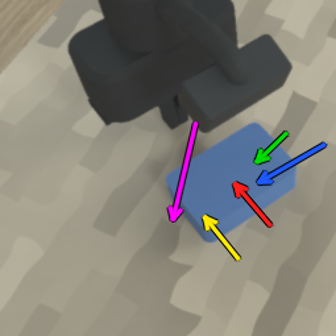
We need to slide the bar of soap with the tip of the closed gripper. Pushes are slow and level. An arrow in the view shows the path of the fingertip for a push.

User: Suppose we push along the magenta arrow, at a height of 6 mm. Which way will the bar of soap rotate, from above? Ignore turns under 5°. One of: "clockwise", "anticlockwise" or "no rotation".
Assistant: anticlockwise
